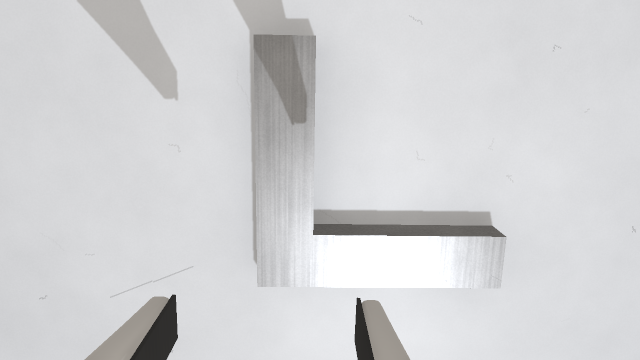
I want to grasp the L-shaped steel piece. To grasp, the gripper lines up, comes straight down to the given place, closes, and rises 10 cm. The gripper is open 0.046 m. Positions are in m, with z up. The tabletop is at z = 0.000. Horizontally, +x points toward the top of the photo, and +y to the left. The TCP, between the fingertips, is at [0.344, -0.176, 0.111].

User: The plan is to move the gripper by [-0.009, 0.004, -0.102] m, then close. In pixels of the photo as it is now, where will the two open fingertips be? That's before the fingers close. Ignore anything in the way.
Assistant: [233, 224] and [327, 226]

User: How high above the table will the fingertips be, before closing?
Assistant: 0.009 m

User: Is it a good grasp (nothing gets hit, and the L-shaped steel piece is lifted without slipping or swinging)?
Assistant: No
